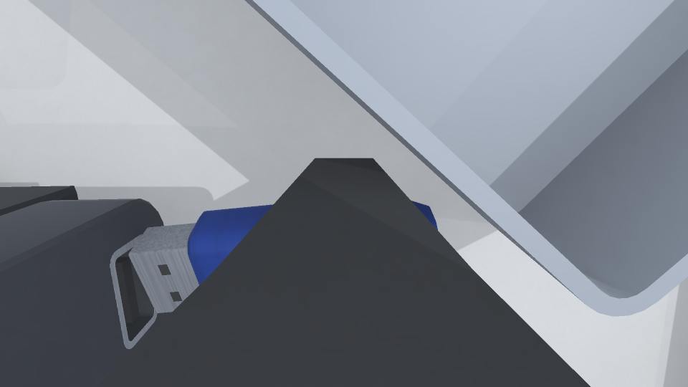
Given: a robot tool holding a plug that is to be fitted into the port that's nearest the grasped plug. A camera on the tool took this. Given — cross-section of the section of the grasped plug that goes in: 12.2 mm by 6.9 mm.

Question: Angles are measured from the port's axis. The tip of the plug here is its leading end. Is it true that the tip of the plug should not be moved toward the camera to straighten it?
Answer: No
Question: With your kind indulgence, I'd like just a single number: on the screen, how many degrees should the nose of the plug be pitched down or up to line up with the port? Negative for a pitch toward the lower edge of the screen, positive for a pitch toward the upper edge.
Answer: +4°
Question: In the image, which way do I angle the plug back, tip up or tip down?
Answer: Tip up
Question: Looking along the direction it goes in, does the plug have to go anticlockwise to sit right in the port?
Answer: No
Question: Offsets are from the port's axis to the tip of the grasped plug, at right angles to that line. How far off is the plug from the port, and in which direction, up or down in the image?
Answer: 3 mm up
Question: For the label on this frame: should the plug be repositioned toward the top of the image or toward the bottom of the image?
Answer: Bottom
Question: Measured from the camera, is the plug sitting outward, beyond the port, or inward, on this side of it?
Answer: Outward
